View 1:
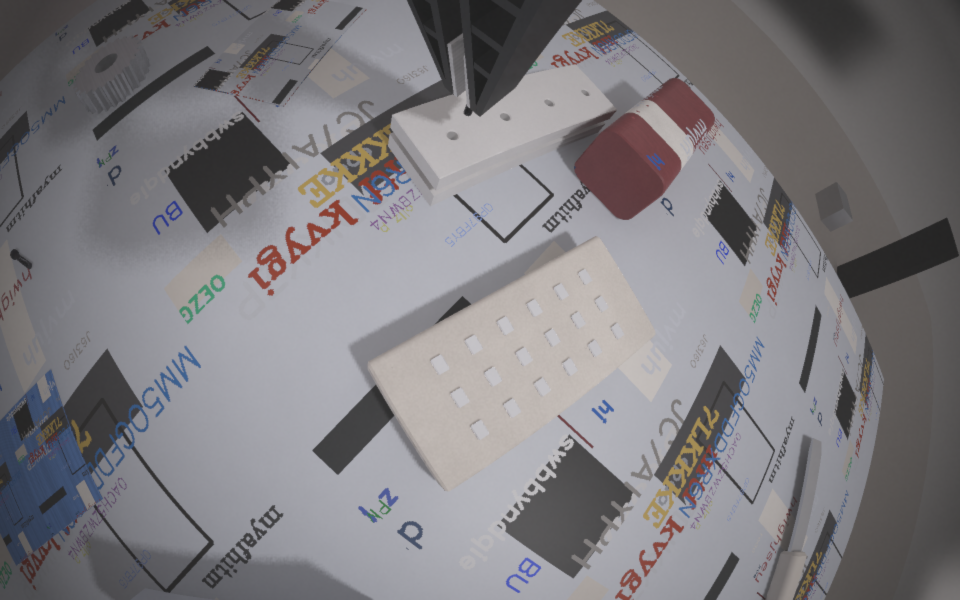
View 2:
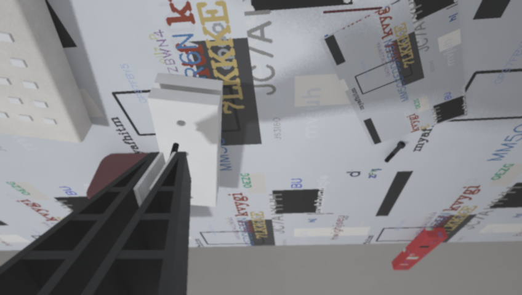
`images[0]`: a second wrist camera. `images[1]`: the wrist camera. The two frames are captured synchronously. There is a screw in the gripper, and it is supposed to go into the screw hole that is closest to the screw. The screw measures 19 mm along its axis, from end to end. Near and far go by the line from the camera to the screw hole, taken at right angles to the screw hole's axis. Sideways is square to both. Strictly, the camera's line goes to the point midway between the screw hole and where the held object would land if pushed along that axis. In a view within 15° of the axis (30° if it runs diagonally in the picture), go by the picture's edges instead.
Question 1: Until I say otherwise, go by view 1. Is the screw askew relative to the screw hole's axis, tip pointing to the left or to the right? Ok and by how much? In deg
Unclear from this view: probably between 23° left and 12° right. I'd look again from closer, or from another side.
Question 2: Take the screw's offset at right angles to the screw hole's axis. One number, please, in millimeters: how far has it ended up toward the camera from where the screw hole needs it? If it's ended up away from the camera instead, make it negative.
-1.7 mm
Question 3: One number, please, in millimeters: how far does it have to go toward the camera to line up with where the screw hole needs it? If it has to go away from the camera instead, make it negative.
+1.7 mm
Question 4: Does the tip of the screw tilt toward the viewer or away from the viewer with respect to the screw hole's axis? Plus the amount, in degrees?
Hard to tell from this view: somewhere between 19° toward and 24° away. A closer look or another angle would help.
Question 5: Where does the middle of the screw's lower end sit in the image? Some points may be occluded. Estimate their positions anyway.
(467, 113)
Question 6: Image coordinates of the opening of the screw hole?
(452, 134)
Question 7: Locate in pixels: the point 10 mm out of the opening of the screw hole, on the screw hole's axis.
(459, 117)
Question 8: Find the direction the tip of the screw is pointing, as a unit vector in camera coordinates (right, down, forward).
[-0.27, 0.27, 0.92]
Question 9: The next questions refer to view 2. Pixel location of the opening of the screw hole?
(181, 123)
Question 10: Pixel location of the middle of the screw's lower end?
(176, 144)
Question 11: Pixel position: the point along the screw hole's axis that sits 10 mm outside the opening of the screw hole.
(177, 138)
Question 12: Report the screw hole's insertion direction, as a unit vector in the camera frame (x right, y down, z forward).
[0.01, -0.77, 0.64]
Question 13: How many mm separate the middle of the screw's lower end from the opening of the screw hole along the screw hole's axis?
11.3 mm
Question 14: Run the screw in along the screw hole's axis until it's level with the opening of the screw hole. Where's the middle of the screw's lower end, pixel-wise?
(180, 127)
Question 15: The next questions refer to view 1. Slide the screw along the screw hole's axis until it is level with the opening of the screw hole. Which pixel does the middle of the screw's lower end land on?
(459, 133)
